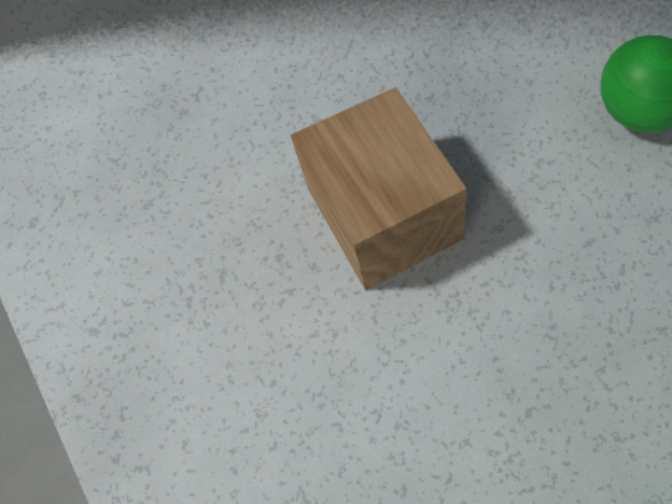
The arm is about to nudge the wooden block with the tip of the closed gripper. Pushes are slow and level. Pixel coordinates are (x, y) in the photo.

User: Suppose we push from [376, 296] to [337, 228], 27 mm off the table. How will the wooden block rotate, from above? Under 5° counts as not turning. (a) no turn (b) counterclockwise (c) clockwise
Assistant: c
